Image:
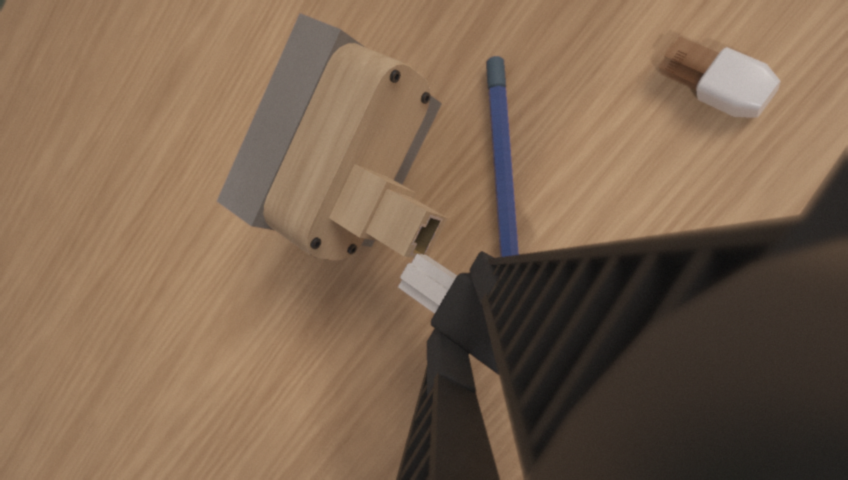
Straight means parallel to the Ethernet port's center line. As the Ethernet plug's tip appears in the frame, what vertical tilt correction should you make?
Tip tilted down

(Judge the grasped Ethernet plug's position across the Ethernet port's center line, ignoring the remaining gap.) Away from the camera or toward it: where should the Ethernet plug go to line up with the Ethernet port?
Away from it

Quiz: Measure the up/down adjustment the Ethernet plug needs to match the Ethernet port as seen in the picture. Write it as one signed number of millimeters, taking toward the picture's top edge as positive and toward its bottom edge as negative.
+11 mm

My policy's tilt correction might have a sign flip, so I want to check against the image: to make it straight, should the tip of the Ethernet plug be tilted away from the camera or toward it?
The tip should be tilted away from the camera.

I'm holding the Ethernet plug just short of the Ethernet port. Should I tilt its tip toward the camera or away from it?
Away from the camera.
